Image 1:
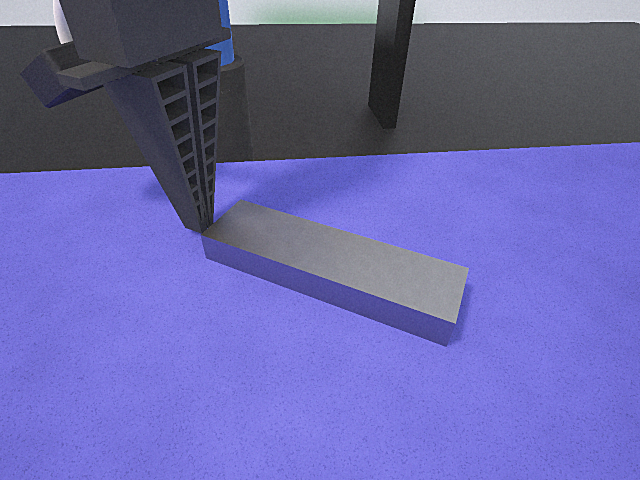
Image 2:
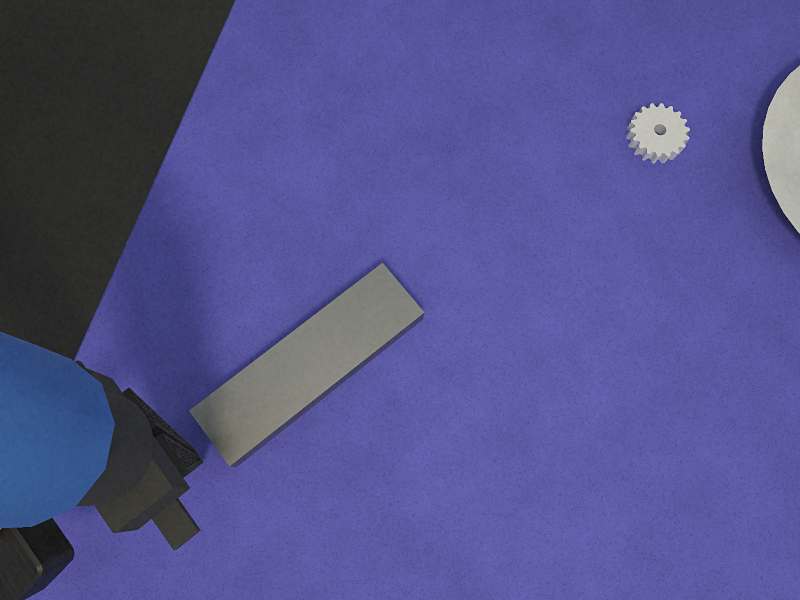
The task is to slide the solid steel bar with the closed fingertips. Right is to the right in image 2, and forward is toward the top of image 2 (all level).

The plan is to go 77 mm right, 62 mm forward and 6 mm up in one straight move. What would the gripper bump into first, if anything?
The solid steel bar
